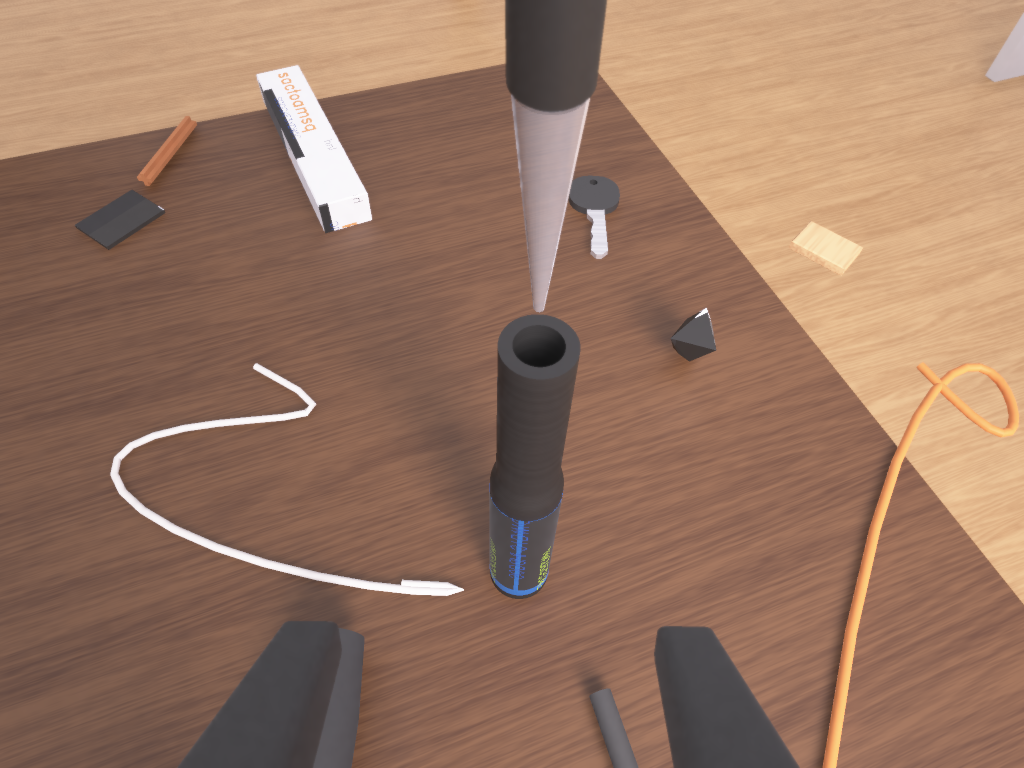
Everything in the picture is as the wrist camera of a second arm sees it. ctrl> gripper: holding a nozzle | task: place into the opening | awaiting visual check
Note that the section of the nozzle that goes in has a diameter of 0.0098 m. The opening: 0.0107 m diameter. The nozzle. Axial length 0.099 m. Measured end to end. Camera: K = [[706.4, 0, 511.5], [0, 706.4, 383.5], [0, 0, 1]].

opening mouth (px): (539, 345)
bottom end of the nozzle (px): (538, 307)
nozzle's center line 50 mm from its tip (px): (551, 71)
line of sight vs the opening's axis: 39°
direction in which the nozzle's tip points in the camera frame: [0.00, 0.46, 0.89]
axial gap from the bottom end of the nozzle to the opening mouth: 14.0 mm
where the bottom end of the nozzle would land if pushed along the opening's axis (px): (534, 354)
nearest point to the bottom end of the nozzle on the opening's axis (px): (543, 298)
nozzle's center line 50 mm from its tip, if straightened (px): (561, 36)

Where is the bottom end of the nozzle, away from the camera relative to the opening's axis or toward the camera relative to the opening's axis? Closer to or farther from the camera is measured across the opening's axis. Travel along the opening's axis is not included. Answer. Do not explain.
toward

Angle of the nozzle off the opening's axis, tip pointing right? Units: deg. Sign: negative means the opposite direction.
1

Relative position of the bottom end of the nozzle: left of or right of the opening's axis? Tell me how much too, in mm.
left, 0.7 mm

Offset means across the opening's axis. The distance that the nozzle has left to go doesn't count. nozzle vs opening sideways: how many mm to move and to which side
0.7 mm, right

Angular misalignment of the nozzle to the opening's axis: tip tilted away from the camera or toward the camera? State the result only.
away

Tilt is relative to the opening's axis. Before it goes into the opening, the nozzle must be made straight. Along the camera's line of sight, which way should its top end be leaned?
Away from the camera
